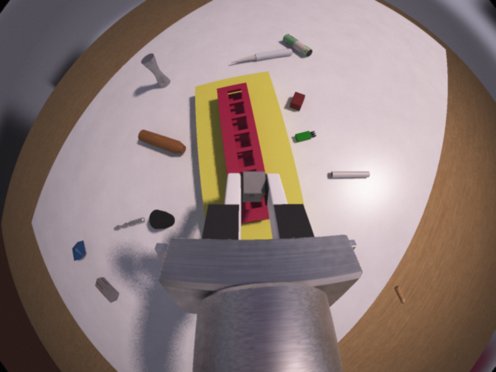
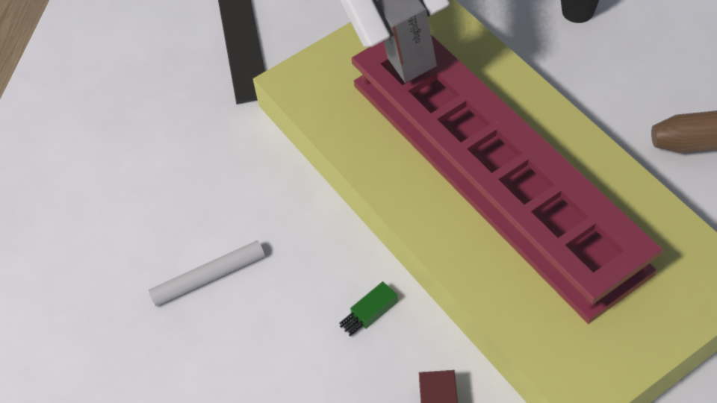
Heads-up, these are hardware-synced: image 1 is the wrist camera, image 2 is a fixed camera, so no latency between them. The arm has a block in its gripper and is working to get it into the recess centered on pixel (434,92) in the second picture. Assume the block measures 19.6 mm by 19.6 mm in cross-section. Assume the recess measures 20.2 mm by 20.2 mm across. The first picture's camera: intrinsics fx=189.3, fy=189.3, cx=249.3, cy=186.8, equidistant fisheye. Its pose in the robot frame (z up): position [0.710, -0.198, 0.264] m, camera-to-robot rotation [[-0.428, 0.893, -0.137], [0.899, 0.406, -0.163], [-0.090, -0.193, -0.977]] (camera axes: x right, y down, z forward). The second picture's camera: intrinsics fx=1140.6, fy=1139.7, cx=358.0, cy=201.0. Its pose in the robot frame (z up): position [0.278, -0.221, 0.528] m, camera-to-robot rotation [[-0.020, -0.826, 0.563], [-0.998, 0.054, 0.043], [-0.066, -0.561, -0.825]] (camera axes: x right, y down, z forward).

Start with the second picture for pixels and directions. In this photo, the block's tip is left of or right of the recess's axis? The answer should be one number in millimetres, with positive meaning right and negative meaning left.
-11.3
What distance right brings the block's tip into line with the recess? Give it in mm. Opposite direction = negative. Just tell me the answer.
11.3
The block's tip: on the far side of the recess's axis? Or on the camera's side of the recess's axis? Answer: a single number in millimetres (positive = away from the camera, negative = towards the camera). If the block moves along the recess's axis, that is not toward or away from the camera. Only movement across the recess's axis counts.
15.1
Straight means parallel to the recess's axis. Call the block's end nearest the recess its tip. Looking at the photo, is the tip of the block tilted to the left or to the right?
To the right.
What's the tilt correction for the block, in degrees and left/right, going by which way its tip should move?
6° left
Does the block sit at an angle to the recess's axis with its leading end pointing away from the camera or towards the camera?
away
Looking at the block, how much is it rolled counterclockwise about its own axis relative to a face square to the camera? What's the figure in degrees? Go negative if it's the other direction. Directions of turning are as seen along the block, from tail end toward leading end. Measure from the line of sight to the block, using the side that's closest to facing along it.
19
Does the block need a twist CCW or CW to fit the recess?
It needs a 9° twist CCW.
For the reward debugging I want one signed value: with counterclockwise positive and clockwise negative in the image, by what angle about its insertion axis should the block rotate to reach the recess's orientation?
9°
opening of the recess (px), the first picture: (249, 178)
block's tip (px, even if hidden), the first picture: (251, 193)
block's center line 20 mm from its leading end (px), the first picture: (252, 189)
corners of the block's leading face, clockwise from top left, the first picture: (243, 185), (259, 185), (259, 201), (243, 201)
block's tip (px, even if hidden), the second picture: (412, 62)
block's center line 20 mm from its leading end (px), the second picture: (407, 40)
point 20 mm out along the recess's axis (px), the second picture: (433, 68)
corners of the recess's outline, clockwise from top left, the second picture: (407, 90), (437, 72), (460, 94), (431, 113)
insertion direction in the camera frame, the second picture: [0.07, 0.56, 0.83]
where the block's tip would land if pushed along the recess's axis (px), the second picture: (412, 72)
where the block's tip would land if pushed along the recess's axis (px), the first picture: (252, 194)
